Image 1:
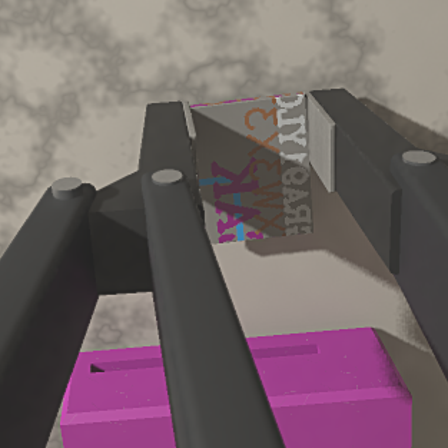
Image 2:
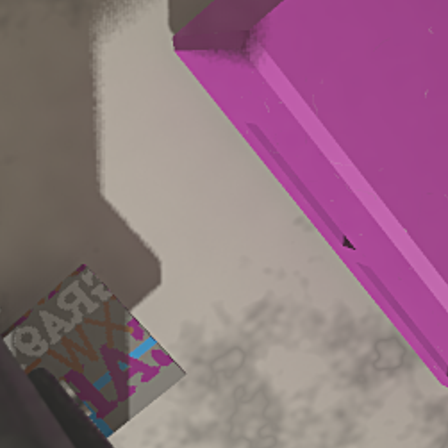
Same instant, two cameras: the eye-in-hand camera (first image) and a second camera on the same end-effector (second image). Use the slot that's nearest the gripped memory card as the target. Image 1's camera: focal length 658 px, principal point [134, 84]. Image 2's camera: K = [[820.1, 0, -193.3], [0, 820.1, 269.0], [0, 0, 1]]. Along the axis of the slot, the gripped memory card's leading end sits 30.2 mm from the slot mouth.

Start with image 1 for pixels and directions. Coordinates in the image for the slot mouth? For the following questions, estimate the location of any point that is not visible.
[265, 353]

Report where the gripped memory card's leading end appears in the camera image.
[258, 237]

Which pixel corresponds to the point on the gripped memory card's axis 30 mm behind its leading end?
[247, 108]

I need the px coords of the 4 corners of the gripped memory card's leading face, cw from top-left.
[203, 240], [311, 228], [313, 233], [204, 245]

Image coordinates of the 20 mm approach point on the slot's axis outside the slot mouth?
[260, 278]

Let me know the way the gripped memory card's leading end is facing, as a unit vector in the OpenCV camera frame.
[0.13, 0.96, 0.26]

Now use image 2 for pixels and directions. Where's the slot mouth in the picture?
[300, 186]

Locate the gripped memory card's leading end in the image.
[135, 318]

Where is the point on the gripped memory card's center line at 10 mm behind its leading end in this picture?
[85, 361]

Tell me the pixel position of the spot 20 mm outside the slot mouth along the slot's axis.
[190, 276]

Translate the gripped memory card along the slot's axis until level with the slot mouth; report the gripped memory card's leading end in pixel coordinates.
[299, 186]

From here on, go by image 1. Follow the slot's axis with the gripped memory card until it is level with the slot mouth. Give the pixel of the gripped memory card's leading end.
[264, 351]

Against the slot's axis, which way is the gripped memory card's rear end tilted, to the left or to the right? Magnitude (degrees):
Left, 1.5°

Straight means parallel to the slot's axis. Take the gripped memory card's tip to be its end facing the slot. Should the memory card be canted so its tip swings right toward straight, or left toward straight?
Left

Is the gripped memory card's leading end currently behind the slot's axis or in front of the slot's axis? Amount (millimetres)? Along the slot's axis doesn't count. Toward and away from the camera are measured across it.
Behind, 0.4 mm

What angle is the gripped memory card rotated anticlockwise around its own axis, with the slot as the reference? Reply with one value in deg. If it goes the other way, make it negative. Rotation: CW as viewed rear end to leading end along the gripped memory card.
-0.2

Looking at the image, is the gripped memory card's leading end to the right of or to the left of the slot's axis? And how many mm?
Left, 0.1 mm

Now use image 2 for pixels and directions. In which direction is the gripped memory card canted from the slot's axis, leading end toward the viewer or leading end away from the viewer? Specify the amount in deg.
Toward, 1.6°

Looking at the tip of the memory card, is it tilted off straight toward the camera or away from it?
Toward
